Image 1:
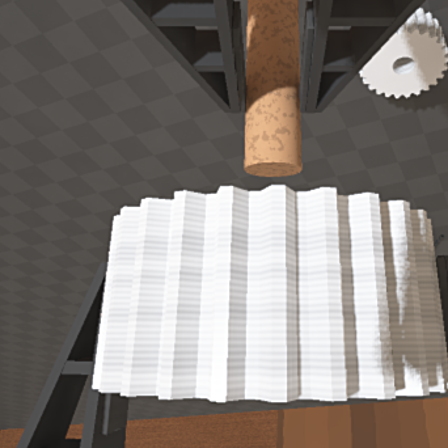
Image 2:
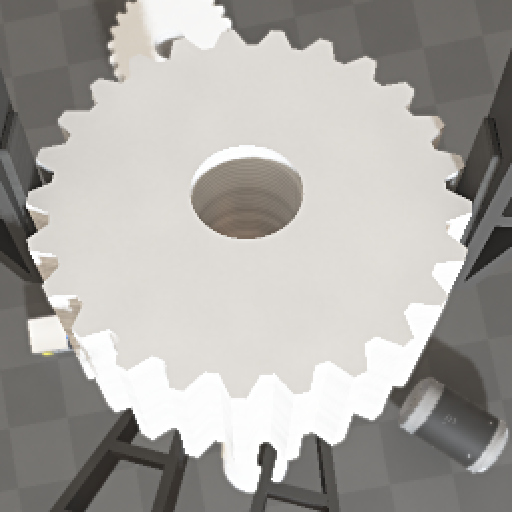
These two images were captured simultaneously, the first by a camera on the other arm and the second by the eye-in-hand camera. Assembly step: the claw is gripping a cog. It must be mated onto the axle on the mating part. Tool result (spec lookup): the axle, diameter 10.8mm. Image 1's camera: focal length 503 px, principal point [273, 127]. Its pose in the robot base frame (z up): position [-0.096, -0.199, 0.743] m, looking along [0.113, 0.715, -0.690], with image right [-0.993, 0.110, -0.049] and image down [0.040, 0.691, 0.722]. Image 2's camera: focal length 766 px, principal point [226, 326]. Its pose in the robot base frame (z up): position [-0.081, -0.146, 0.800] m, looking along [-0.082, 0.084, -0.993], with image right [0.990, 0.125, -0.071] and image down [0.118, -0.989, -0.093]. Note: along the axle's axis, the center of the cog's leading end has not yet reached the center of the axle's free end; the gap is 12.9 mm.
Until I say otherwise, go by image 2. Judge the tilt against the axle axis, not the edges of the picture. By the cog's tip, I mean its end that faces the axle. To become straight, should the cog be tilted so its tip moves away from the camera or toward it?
It should be tilted so its tip moves toward the camera.

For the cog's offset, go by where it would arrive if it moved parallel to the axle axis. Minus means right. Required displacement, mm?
-2.5 mm

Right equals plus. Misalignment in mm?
-2.5 mm

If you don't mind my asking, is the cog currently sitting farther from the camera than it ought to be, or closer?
closer
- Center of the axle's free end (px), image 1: [273, 169]
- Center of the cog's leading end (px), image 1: [272, 229]
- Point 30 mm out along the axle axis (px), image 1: [273, 343]
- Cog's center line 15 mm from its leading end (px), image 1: [272, 333]
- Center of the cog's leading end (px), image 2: [247, 288]
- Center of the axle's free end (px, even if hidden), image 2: [265, 265]
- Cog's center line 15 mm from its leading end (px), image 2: [246, 225]
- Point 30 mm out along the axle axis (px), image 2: [273, 126]
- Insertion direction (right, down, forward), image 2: [0.01, 0.49, 0.87]
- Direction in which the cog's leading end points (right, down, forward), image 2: [0.03, 0.44, 0.90]
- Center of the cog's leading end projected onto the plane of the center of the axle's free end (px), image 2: [246, 334]
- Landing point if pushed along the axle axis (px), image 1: [272, 150]
